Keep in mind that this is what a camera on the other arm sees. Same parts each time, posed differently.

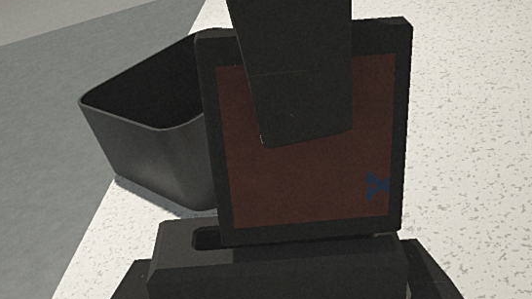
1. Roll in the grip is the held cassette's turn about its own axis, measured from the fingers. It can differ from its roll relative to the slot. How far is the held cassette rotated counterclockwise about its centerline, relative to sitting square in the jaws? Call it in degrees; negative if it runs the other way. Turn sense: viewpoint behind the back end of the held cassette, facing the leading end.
-5

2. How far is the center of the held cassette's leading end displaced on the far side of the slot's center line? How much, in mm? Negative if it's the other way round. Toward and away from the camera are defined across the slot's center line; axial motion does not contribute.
-3.6

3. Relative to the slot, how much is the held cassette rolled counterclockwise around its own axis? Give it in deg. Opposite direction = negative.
+1

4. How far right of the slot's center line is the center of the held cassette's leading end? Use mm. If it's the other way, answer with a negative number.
+5.7

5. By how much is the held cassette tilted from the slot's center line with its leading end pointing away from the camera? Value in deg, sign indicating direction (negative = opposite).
0
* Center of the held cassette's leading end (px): (311, 232)
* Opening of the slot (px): (285, 232)

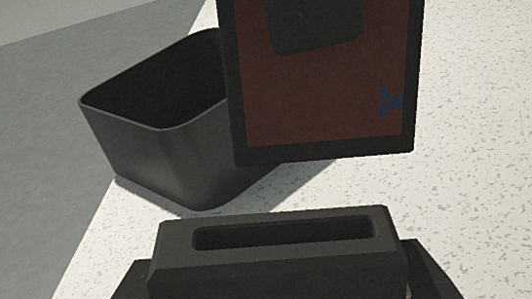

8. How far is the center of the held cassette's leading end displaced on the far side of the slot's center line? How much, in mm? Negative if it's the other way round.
+5.9

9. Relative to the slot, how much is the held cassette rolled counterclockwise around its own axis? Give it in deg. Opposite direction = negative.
+1

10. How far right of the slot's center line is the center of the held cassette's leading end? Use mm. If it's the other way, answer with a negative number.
+9.2

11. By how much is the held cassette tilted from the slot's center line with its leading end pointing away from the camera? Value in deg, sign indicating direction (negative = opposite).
+1
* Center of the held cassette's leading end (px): (323, 154)
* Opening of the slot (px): (285, 232)

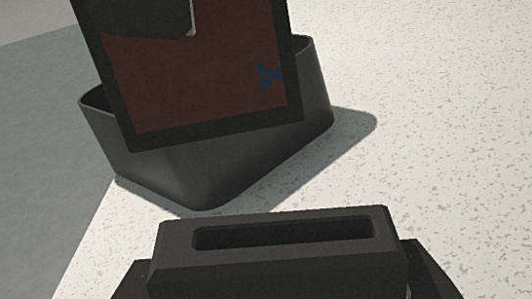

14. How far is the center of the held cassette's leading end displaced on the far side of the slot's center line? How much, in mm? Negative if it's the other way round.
+11.2

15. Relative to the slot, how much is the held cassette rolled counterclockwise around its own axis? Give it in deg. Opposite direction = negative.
+2

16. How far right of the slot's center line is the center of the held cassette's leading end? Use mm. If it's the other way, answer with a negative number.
-13.0

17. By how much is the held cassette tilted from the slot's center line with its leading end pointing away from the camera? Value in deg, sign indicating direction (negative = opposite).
+7
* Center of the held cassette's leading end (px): (217, 131)
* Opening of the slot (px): (285, 232)

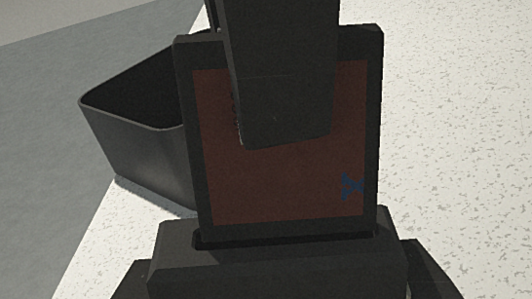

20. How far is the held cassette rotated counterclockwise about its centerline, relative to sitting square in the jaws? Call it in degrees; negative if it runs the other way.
-11

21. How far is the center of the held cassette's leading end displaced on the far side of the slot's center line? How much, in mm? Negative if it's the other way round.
0.0

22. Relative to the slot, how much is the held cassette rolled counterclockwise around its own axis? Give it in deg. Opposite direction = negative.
0

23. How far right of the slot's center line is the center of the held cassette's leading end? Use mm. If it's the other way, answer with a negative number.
+0.8

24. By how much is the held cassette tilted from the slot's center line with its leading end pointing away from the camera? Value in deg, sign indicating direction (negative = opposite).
0
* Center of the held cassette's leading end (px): (288, 230)
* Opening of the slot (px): (285, 232)

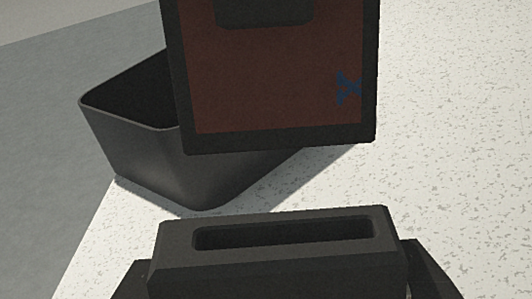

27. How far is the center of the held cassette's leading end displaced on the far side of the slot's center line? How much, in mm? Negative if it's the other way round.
0.0

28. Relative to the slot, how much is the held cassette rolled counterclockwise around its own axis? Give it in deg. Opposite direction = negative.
0

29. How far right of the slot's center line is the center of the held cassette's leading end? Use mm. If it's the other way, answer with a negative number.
0.0

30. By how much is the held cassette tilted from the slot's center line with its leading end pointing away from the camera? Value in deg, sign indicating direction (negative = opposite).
0
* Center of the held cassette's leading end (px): (279, 143)
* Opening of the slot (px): (285, 232)

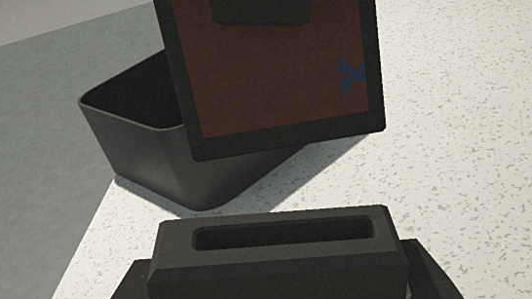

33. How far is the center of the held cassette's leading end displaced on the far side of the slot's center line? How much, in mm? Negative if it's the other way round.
-2.0

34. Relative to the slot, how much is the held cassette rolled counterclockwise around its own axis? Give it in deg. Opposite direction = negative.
0

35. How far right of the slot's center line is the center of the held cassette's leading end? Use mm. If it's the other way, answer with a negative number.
+2.0

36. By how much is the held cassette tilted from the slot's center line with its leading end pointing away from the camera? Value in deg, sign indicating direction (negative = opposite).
-6
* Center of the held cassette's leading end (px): (289, 142)
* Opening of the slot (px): (285, 232)

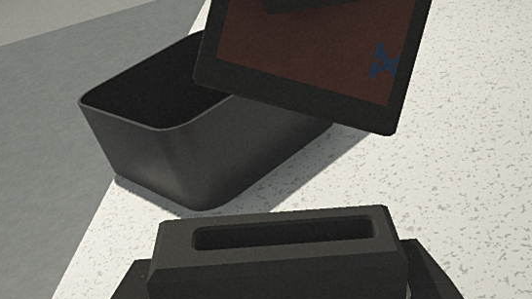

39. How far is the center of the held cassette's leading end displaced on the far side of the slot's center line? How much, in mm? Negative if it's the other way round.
-6.3

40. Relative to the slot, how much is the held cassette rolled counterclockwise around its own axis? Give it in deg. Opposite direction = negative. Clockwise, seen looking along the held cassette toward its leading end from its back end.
-1

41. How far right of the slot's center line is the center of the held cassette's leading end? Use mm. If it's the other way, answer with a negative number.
+3.2

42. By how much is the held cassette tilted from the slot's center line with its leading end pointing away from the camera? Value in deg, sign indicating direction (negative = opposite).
-28
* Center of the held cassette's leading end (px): (294, 110)
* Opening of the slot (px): (285, 232)

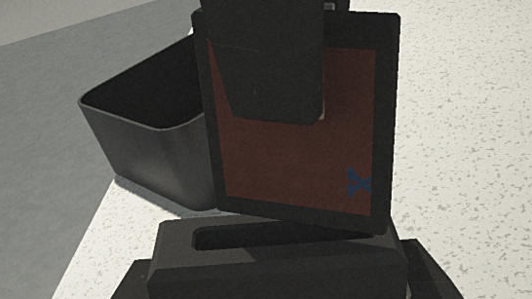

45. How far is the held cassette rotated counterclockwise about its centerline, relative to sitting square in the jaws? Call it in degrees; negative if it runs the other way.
0

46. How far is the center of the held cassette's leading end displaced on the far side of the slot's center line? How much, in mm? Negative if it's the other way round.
+0.1

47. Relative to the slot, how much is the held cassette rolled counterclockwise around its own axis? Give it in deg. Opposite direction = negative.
-23

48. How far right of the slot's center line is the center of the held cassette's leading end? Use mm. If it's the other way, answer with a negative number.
+3.8

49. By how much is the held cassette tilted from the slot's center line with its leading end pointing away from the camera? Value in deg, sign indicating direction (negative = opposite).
0
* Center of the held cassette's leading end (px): (301, 216)
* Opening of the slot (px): (285, 232)
